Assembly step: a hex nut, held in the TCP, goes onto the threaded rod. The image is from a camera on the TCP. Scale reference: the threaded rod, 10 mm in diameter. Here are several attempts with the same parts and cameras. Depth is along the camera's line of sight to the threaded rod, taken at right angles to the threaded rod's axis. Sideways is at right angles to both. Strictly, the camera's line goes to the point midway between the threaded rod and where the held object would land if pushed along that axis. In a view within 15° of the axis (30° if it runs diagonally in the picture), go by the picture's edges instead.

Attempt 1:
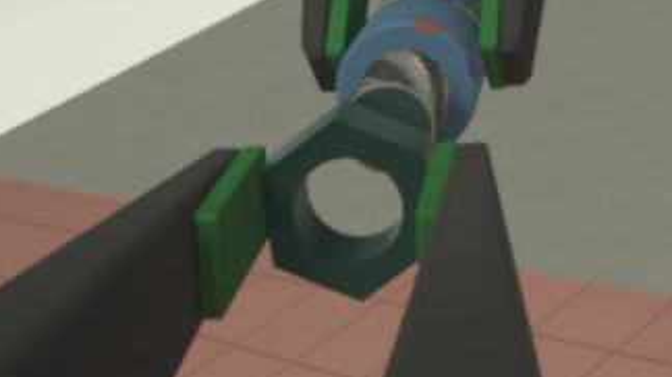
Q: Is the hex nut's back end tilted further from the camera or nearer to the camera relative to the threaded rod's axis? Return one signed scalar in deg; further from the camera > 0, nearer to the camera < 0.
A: -1

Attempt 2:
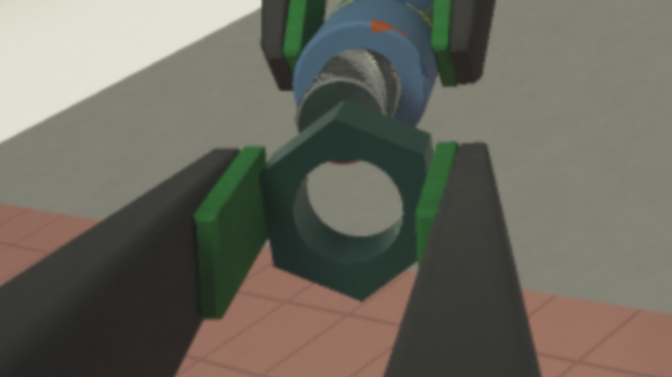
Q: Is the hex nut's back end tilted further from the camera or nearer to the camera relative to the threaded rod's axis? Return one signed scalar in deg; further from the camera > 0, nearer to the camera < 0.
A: 0
